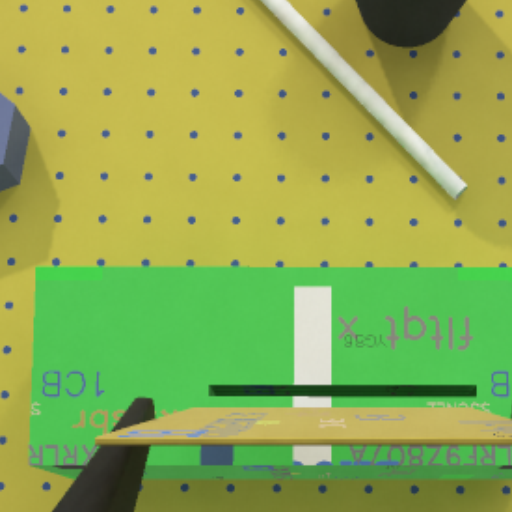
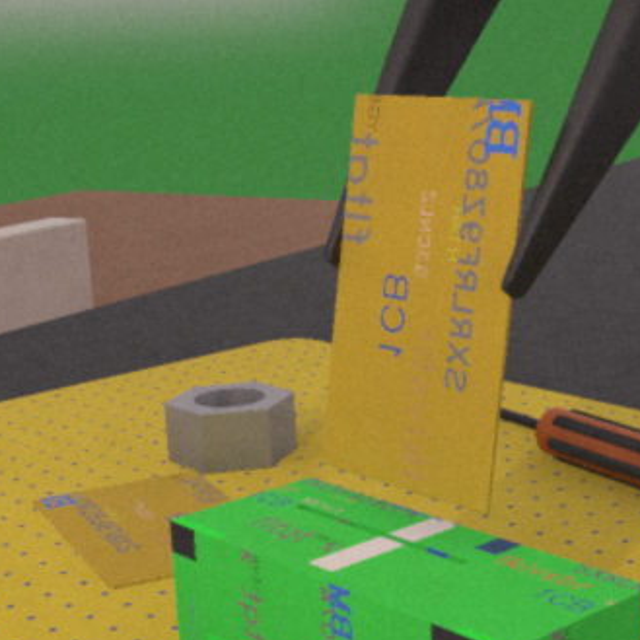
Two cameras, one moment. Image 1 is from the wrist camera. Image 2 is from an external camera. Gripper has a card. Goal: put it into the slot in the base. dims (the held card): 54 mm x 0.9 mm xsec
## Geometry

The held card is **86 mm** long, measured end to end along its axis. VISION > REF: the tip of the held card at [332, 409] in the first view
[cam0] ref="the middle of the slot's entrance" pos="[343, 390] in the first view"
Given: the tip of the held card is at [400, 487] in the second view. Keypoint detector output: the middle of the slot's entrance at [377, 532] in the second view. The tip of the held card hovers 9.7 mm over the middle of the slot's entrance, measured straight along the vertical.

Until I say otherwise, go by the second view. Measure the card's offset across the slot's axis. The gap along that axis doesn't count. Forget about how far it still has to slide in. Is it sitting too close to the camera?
No

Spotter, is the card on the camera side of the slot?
No

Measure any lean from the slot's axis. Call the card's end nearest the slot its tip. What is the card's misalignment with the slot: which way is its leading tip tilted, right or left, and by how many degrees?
Left, 8 degrees

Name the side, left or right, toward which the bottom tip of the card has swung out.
left

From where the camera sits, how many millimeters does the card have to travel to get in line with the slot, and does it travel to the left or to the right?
5 mm, to the left

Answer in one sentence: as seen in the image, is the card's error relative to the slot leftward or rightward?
Its error is rightward.

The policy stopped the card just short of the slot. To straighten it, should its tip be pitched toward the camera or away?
Its tip should be pitched away from the camera.

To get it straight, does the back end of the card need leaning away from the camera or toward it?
Toward the camera

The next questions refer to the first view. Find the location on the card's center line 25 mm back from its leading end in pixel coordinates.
[332, 415]

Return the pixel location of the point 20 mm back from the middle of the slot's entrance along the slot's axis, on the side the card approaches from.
[345, 373]

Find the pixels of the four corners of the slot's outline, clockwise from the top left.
[208, 384], [476, 385], [477, 396], [208, 396]

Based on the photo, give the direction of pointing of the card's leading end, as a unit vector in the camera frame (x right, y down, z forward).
[0.00, -0.06, 1.00]

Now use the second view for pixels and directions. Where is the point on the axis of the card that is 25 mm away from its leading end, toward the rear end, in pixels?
[411, 375]

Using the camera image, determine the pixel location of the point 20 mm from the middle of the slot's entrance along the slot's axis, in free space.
[373, 446]

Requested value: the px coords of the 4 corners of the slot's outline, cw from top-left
[294, 506], [302, 504], [470, 561], [462, 564]

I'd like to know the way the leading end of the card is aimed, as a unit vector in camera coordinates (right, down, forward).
[-0.10, 0.99, 0.09]

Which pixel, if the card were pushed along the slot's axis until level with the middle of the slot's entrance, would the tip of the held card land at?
[402, 528]

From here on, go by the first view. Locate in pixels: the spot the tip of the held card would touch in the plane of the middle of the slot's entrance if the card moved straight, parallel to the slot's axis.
[331, 416]

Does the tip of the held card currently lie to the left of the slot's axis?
yes

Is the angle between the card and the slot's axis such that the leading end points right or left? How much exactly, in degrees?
0 degrees

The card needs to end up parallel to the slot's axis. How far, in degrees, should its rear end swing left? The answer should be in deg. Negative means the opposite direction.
0
